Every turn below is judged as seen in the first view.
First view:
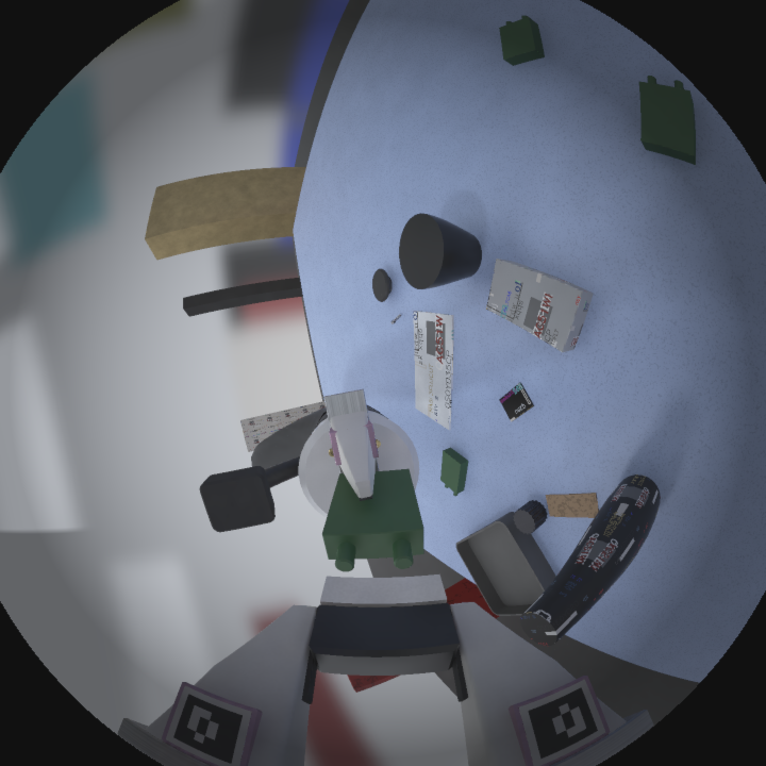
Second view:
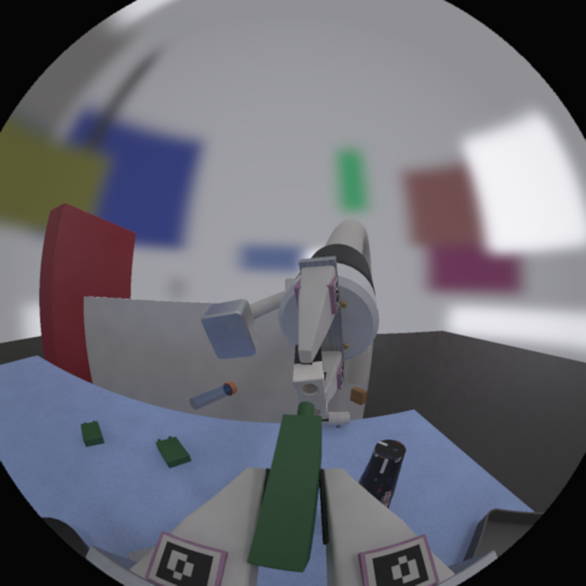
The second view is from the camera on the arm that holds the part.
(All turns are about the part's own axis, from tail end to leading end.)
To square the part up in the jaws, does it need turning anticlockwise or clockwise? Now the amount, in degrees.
6 degrees anticlockwise
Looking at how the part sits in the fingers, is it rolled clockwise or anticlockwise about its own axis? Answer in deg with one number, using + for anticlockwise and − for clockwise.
-6
